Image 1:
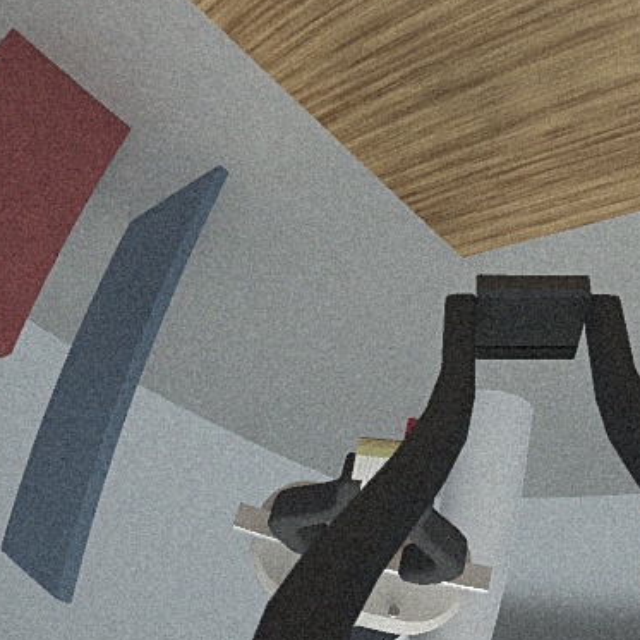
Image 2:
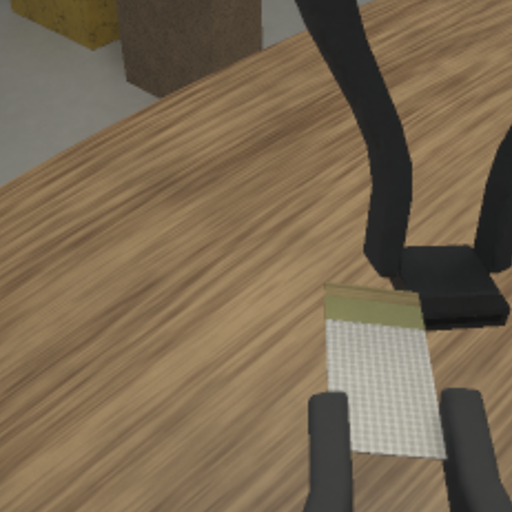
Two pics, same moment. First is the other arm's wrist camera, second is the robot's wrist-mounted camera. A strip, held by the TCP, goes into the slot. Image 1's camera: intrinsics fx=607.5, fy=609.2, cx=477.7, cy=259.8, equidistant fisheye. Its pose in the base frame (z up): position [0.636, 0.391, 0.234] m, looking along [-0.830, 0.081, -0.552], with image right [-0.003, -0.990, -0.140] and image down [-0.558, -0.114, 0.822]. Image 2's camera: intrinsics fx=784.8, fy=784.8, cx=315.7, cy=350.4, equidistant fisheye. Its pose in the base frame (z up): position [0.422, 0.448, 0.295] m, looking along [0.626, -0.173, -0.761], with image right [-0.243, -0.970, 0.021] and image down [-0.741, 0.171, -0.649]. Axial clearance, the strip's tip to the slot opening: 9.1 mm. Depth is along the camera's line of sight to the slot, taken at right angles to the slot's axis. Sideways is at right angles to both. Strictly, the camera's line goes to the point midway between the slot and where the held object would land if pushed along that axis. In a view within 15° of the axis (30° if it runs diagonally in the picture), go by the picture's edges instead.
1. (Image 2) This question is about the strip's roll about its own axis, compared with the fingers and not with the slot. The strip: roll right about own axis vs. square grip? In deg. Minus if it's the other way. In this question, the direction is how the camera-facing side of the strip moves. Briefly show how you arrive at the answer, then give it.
Across its leading end, its midline runs from (325, 282) to (416, 293)
Square in the fingers, that would run from (324, 289) to (417, 287)
So it's rolled about 10° right
=> 10
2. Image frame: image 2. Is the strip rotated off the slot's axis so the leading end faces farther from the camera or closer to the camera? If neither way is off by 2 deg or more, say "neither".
Farther
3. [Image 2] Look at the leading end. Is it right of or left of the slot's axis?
Left
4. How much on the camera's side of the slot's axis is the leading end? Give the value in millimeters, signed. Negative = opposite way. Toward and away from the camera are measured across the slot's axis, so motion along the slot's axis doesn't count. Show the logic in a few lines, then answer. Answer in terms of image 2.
Image 2: leading end at (371, 288), slot at (464, 321)
Image 1: leading end at (398, 441), slot at (524, 350)
Let g be the gap along the axis, d the offset away from image 2's camera, and s the offset to the right in image 2
s ≈ -12.7 mm
In image 2 it looks -12.9 mm out along the axis: 0.75 g + 0.66 d + 0.03 s = -12.9
In image 1 it looks 23.3 mm out along the axis: 0.51 g - 0.78 d + 0.35 s = 23.3
Solving: g = 9.3 mm, d = -29.5 mm
=> 29.5
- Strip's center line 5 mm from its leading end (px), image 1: (395, 449)
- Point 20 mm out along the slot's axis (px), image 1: (518, 392)
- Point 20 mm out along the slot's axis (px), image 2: (503, 390)
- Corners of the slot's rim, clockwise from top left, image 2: (426, 320), (503, 315), (501, 321), (424, 326)
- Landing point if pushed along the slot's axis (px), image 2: (356, 256)
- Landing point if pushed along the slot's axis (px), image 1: (393, 424)
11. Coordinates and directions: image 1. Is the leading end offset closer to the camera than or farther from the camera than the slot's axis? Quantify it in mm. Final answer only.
Closer, 16.4 mm
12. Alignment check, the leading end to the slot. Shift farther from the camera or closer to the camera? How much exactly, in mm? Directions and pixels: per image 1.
Farther, 16.4 mm
